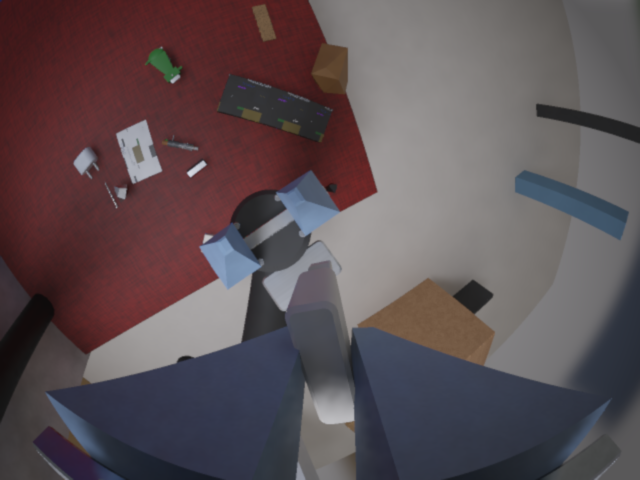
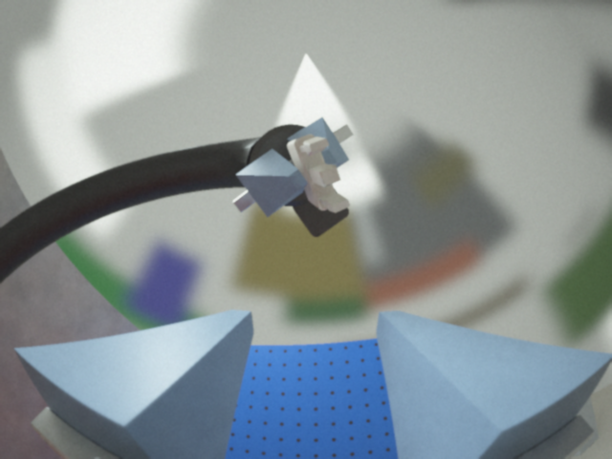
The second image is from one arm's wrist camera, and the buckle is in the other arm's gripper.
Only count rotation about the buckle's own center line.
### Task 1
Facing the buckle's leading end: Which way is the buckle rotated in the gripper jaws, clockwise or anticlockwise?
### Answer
Clockwise

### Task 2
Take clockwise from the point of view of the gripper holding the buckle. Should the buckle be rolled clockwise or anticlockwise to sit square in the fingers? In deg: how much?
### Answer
12° clockwise

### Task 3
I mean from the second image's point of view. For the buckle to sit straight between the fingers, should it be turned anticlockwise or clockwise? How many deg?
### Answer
12° anticlockwise

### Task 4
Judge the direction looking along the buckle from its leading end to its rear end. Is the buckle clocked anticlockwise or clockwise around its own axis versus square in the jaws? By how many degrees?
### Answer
12° clockwise
